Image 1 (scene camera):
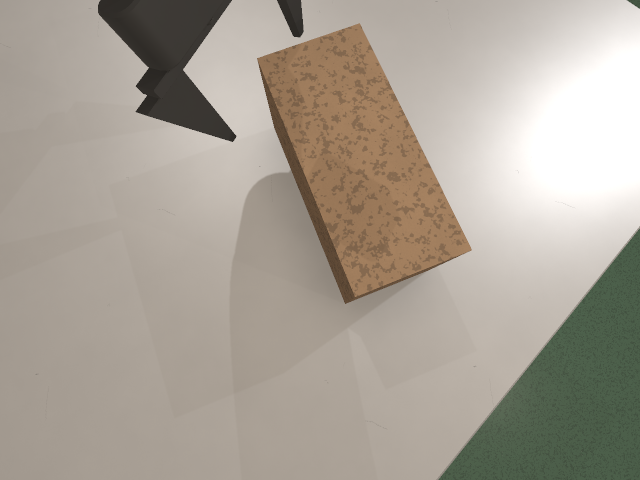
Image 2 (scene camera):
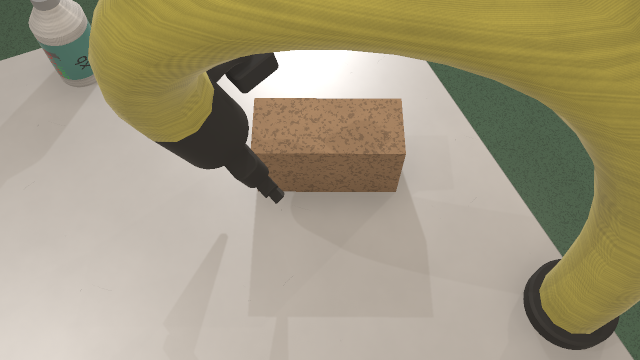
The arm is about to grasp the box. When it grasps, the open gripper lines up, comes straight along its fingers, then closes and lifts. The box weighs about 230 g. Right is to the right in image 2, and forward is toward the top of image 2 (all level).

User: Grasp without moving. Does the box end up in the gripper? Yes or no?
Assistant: No
